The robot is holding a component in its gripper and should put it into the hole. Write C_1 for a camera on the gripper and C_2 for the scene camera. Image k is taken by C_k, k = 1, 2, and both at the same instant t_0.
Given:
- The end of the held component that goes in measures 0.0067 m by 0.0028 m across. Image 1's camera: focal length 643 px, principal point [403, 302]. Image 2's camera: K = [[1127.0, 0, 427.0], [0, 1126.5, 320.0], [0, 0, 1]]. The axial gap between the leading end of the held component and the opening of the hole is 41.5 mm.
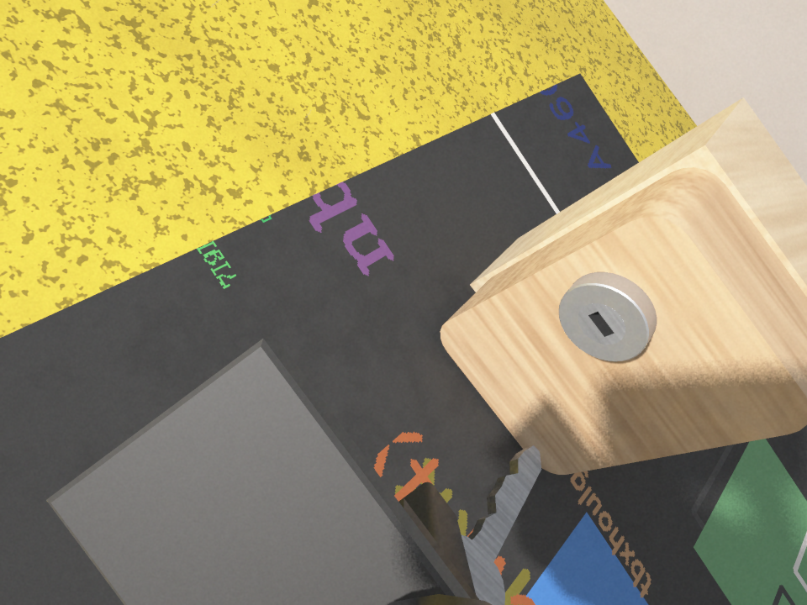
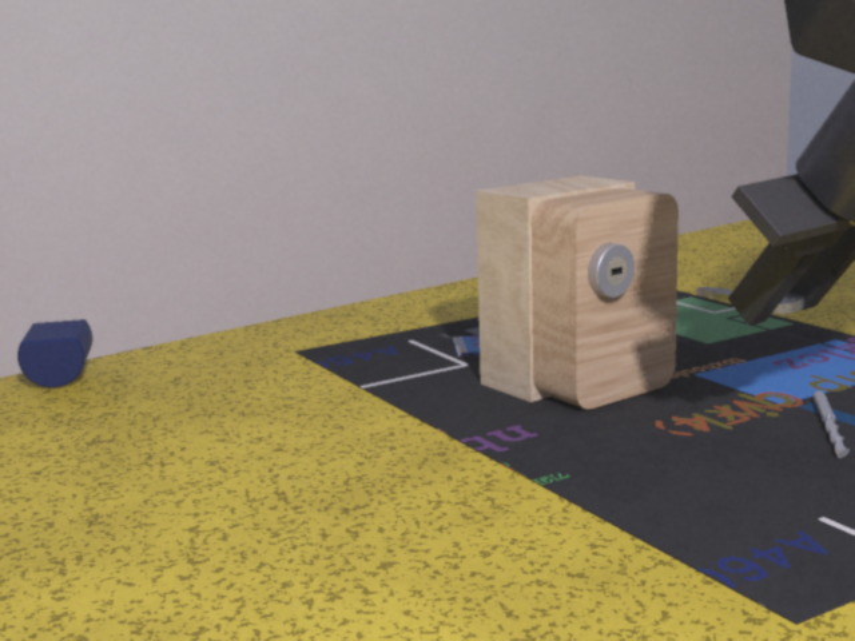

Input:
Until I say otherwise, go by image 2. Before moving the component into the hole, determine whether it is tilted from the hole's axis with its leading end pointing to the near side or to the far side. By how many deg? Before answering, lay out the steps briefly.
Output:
Leading end at [697, 291]
30 mm back along its center line: [760, 299]
If it were straight, that would be at [756, 303]
The difference has a component of 3.3 px to the far side
At about 1.53 px/mm, that's 3.3 / 1.53 = 2.2 mm
Its back end leans asin(2.2 / 30) = 4° that way, so its leading end points to the near side
Answer: Near side, 4°
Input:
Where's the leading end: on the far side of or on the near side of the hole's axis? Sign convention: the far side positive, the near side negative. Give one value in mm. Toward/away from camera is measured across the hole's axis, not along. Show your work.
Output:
Image 2: leading end at [697, 291], hole at [616, 271]
Image 1: leading end at [532, 449], hole at [601, 324]
Let g be the gap along the axis, d the offset away from image 2's camera, and s the offset downward in image 2
s ≈ 1.3 mm
In image 2 it looks 34.8 mm out along the axis: 0.73 g + 0.68 d = 34.8
In image 1 it looks 4.0 mm across the axis (right is positive): 0.74 d - 0.67 s = 4.0
Solving: g = 41.5 mm, d = 6.6 mm
Answer: 6.6
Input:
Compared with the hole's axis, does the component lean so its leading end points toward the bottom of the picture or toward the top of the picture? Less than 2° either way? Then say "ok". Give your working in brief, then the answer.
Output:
Leading end at [697, 291]
30 mm back along its center line: [760, 299]
If it were straight, that would be at [756, 303]
The difference has a component of 4.1 px toward the top of the picture
At about 2.5 px/mm, that's 4.1 / 2.5 = 1.6 mm
Its back end leans asin(1.6 / 30) = 3° that way, so its leading end points toward the bottom of the picture
Answer: Down
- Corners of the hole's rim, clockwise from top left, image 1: [588, 315], [597, 311], [614, 333], [604, 336]
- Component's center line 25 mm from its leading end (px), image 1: [483, 540]
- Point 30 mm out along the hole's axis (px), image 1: [549, 394]
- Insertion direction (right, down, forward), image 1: [0.59, -0.52, 0.62]
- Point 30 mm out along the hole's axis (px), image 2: [667, 281]
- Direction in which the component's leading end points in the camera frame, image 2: [-0.66, -0.14, 0.74]
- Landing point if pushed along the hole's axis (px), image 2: [625, 276]
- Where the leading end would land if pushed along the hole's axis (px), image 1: [605, 345]
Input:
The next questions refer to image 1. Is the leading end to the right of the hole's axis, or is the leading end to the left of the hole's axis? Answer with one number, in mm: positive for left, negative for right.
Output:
-3.9
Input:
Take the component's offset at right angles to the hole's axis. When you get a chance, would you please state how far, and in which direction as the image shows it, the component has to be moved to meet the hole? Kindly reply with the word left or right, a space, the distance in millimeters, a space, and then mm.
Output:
left 3.9 mm
